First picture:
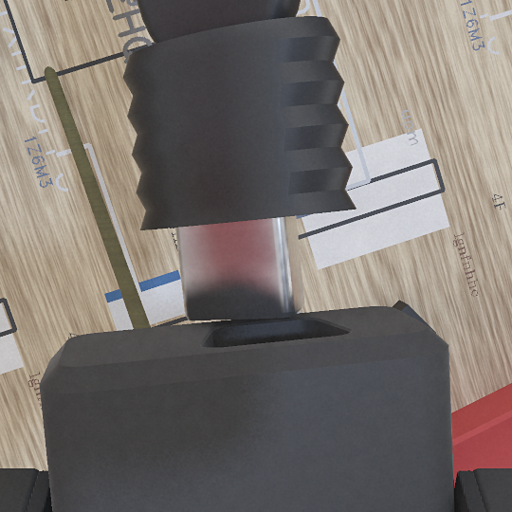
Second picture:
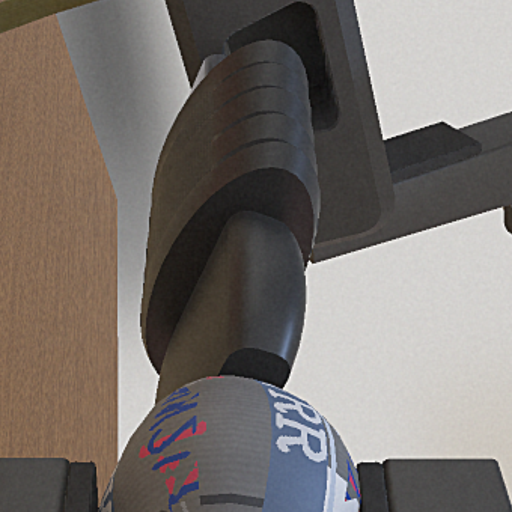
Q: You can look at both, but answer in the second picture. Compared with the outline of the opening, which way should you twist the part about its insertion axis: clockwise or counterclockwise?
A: Twist it counterclockwise.
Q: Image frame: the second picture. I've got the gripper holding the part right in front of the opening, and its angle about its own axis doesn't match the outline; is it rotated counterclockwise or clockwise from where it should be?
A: It's rotated 35° clockwise from where it should be.
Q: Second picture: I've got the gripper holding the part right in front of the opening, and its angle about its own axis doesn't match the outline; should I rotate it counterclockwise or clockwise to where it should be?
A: Rotate it 35° counterclockwise.
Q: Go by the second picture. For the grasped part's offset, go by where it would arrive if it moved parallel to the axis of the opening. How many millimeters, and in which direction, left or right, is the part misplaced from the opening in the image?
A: 7.0 mm, left
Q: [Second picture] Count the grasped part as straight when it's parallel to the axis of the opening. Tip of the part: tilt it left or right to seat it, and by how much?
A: Left by 4°
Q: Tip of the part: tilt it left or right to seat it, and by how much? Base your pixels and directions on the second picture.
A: Left by 4°
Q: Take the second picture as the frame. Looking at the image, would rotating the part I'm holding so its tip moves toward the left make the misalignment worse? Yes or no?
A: No
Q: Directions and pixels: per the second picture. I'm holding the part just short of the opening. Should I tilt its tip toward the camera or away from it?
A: Away from the camera.
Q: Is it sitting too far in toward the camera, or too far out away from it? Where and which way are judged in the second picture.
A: Too far out away from it
